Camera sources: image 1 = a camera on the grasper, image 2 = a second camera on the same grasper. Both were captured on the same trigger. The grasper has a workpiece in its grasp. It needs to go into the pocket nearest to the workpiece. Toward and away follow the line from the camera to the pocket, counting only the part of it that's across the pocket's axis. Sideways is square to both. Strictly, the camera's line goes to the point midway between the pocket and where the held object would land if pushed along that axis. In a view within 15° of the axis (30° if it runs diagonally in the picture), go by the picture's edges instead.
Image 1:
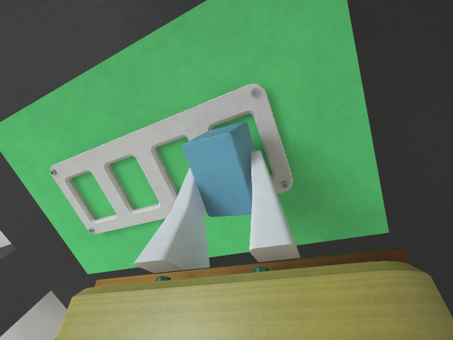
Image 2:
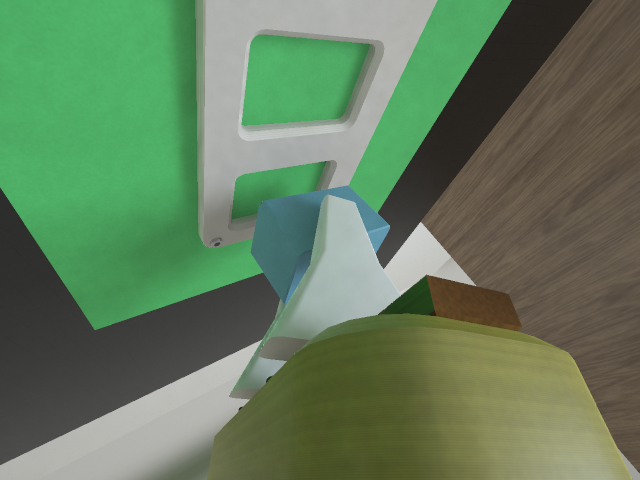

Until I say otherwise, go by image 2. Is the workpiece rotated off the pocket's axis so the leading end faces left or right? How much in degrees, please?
5° left
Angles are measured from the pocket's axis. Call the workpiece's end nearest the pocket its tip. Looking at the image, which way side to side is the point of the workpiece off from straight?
Left
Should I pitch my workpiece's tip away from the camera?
No.
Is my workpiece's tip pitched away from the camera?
Yes.
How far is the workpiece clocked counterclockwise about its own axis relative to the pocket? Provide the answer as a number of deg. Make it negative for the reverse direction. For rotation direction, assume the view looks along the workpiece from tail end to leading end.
-4
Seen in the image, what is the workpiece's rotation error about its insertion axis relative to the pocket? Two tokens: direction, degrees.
clockwise 4
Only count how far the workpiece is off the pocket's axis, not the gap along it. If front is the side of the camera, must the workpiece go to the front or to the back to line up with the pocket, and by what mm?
To the back, 1.3 mm.
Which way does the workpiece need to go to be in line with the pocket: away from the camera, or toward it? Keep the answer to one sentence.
It needs to go away from the camera.
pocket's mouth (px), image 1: (241, 152)
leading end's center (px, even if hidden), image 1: (235, 161)
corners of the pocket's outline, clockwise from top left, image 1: (209, 128), (251, 112), (273, 177), (233, 187)
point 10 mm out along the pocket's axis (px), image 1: (238, 158)
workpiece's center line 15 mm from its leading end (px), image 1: (226, 171)
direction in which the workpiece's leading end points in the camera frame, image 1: [0.35, -0.38, 0.86]
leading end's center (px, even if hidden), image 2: (301, 218)
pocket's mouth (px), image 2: (283, 196)
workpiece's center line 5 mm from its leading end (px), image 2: (307, 226)
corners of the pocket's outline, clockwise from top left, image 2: (238, 179), (334, 163), (316, 208), (232, 229)
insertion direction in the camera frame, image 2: [-0.50, -0.76, 0.41]
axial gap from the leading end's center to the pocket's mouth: 14.2 mm
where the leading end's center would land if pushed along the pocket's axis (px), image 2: (284, 193)
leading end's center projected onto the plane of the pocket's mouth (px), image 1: (239, 153)
